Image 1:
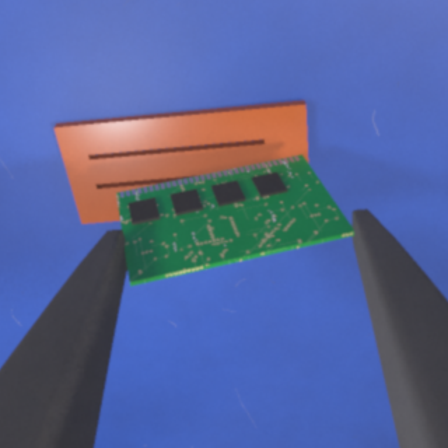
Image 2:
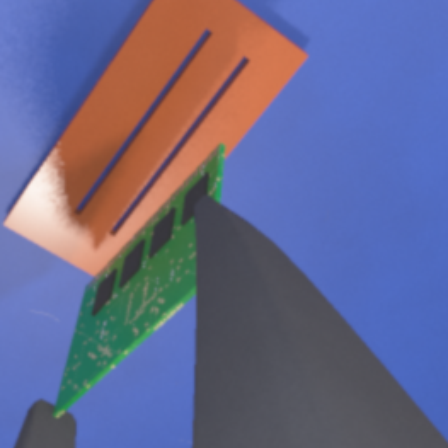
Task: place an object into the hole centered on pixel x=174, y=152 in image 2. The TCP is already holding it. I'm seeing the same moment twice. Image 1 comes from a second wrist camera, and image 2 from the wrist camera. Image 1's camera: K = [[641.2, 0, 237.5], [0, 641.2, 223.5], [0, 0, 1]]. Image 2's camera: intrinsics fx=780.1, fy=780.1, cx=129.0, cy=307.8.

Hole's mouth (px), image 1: x=176, y=149
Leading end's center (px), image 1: x=211, y=174
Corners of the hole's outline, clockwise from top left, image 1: x=89, y=154, x=262, y=139, x=263, y=144, x=91, y=159
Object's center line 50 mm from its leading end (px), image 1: x=245, y=258
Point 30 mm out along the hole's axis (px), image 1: x=169, y=191
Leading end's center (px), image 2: x=148, y=222
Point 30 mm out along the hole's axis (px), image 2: x=180, y=198
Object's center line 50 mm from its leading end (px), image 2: x=123, y=355
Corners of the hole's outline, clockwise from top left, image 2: x=242, y=58, x=248, y=62, x=115, y=235, x=109, y=231
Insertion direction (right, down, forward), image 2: [0.00, -0.57, 0.82]
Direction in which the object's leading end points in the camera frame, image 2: [0.14, -0.71, 0.69]
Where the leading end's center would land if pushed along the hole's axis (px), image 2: x=147, y=188
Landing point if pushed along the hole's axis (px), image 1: x=213, y=146
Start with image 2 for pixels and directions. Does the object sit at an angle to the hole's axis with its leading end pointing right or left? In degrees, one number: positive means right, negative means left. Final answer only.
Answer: 8.9
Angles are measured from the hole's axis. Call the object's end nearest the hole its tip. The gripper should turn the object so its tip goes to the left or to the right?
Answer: So the tip goes to the left.
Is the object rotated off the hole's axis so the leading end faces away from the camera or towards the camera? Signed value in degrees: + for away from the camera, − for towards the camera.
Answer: -10.0
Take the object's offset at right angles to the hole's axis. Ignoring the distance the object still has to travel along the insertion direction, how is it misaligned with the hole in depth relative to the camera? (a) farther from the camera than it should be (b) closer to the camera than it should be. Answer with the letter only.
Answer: a
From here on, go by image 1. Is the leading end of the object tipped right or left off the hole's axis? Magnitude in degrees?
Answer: Left, 13.0°
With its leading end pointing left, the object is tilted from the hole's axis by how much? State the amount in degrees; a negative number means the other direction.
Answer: 13.0
